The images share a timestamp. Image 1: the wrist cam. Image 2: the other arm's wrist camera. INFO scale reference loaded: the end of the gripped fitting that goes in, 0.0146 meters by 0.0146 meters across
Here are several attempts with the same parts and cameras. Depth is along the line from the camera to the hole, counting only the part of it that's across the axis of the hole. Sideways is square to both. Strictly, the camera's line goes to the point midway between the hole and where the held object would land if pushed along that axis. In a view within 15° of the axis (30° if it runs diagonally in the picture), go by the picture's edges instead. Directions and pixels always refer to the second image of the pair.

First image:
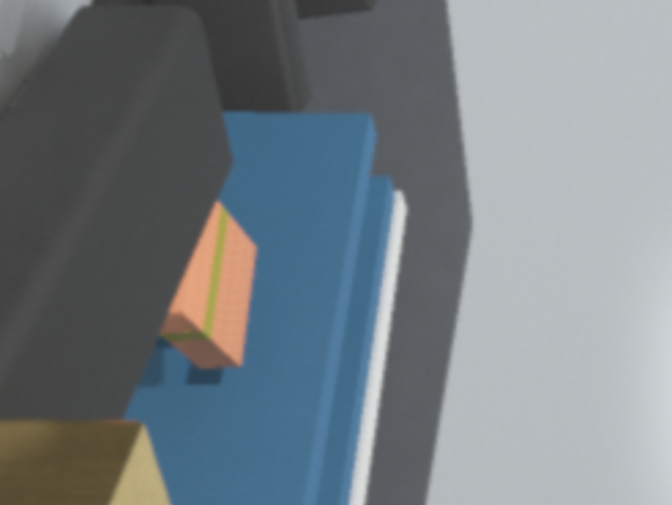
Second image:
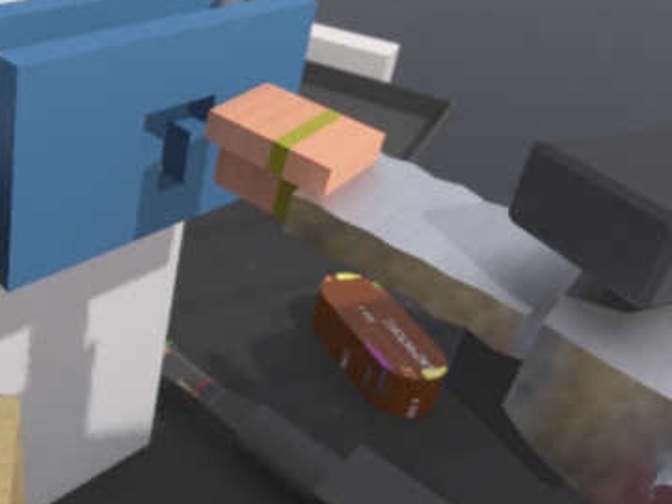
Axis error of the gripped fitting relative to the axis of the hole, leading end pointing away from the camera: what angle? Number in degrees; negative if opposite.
-7.2
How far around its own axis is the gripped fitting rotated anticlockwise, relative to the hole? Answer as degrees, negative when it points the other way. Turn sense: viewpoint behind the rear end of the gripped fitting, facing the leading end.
2.4
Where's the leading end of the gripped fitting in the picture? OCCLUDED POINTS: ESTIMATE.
(229, 136)
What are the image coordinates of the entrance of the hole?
(175, 147)

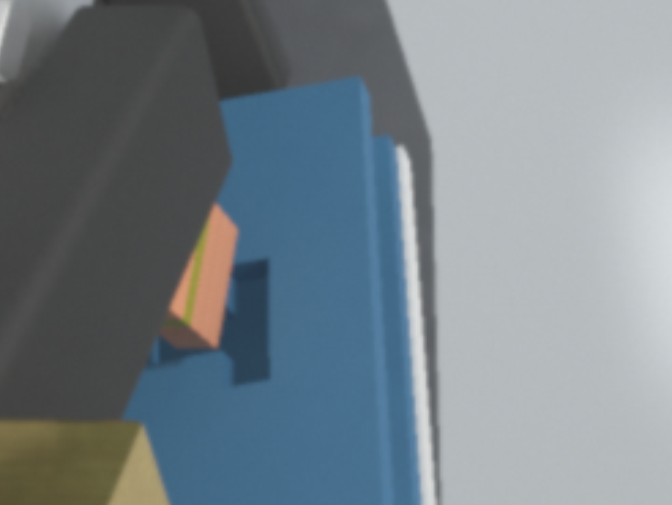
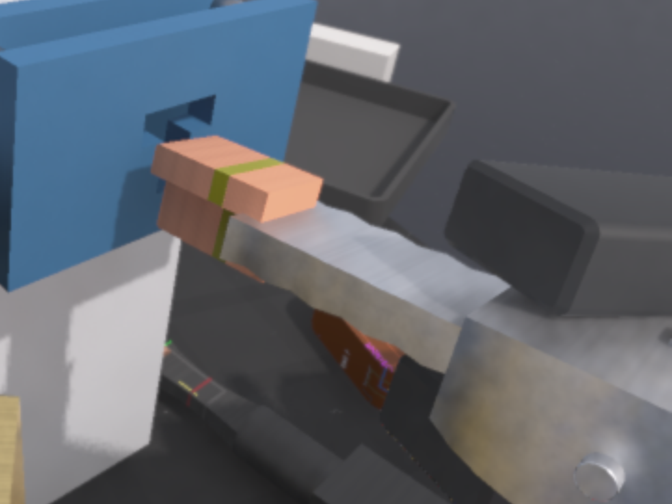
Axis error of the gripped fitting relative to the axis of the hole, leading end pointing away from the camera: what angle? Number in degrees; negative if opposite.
-2.6
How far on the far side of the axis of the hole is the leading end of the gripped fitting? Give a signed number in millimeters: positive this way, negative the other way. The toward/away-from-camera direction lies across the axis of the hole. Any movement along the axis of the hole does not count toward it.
-1.6
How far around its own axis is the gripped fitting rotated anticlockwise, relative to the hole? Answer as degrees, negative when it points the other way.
-10.9
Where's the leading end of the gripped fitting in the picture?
(175, 181)
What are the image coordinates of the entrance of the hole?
(175, 147)

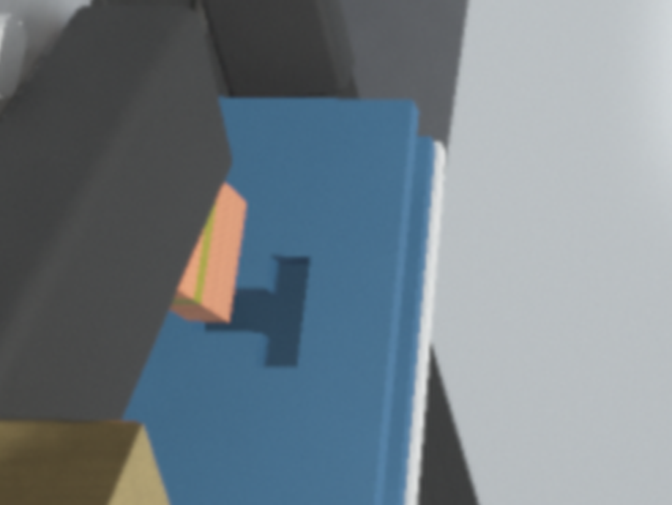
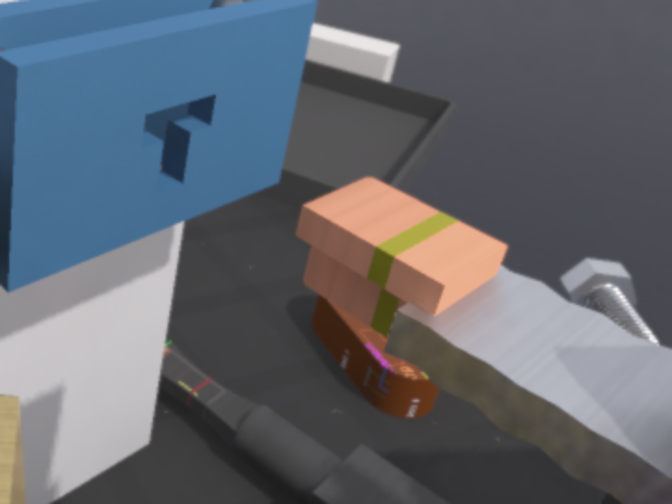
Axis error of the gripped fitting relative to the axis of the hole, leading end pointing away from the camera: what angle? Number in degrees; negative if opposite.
0.0
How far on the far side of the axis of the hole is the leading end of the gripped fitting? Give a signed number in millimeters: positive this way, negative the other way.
0.0
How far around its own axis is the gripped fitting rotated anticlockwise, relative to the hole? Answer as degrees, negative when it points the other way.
0.0
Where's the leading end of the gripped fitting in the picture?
(323, 234)
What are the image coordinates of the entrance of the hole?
(175, 147)

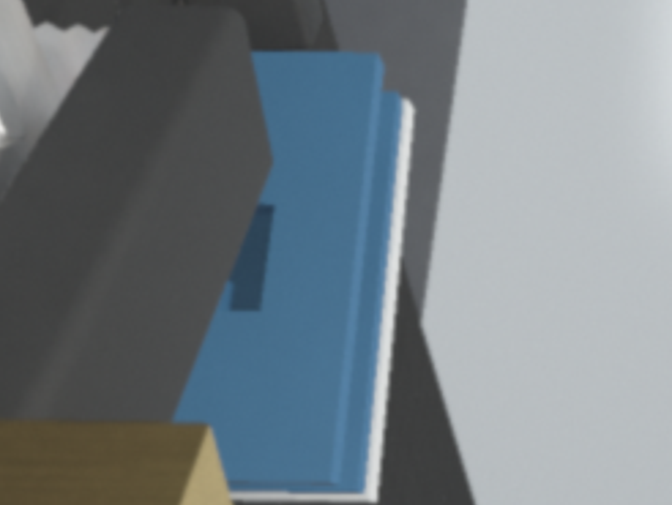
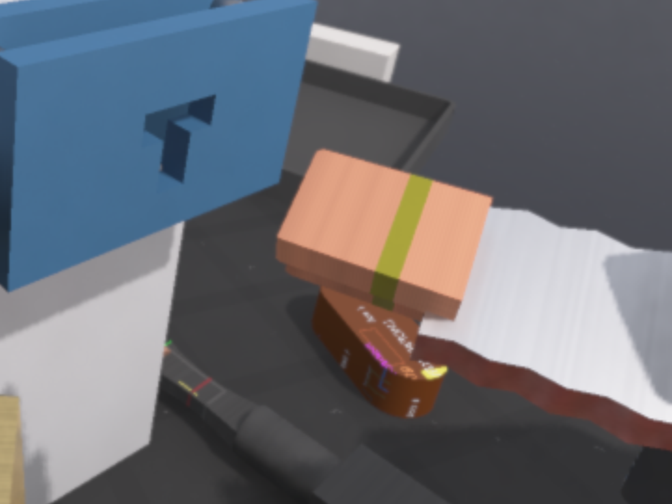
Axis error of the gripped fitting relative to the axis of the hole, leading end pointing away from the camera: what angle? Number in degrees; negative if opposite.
-18.0
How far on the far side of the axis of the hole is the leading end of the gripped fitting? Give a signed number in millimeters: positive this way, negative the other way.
-12.0
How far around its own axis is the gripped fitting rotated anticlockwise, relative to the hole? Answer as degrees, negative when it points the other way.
24.4
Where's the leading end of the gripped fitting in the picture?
(294, 226)
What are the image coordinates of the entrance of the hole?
(175, 147)

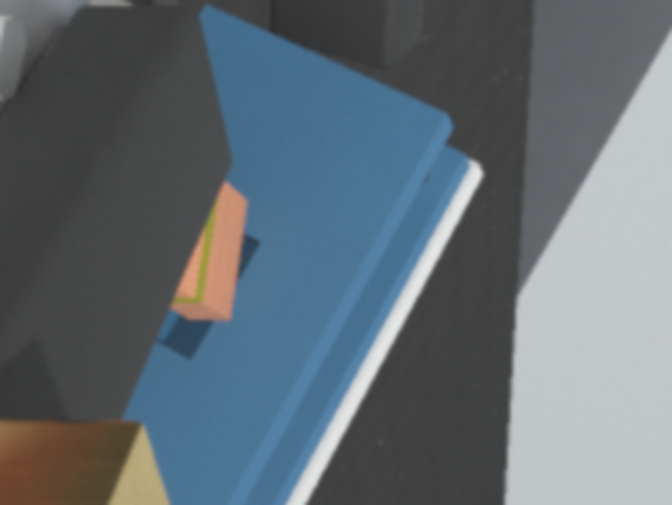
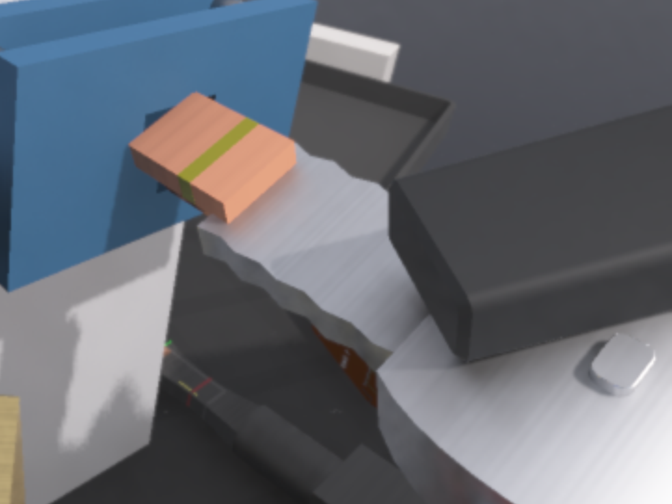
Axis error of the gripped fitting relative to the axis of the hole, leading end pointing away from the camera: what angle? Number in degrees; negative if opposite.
0.0
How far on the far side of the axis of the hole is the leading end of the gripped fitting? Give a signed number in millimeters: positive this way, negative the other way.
-1.5
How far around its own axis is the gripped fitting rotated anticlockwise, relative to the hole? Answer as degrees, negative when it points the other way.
24.2
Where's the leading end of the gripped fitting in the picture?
(168, 149)
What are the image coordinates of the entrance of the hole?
(175, 147)
